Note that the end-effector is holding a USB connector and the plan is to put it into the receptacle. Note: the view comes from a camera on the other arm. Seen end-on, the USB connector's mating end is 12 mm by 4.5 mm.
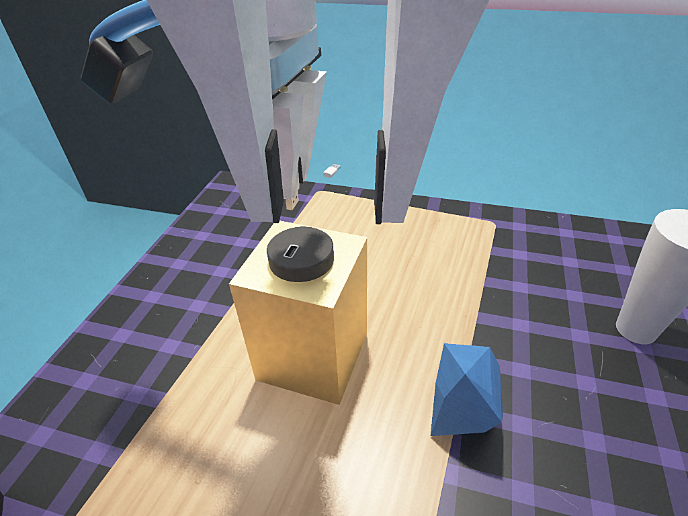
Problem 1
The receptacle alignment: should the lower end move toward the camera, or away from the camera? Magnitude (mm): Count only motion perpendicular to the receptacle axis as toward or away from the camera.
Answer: toward, 9 mm

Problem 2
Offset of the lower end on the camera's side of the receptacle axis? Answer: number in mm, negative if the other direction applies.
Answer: -9

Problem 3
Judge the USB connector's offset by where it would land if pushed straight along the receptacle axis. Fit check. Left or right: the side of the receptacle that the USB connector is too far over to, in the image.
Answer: Right

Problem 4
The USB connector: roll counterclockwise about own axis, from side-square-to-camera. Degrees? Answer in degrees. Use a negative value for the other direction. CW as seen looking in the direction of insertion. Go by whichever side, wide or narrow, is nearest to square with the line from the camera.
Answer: -26

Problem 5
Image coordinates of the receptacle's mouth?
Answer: (291, 251)

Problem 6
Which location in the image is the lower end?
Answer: (292, 205)

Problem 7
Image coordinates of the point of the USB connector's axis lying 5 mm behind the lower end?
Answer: (292, 199)

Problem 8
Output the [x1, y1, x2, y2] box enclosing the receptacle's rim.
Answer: [284, 245, 297, 257]

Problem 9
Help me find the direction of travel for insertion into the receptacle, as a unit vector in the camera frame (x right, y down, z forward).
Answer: [0.03, 0.75, 0.66]

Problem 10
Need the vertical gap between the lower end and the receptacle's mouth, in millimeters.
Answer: 35 mm

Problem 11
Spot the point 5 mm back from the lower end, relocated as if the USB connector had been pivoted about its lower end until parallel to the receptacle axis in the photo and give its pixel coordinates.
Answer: (291, 199)

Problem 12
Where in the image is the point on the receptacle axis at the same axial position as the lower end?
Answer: (286, 213)

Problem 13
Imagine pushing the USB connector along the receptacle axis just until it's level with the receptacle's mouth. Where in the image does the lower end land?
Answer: (297, 242)

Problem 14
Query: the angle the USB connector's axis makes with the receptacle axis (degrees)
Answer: 5 deg
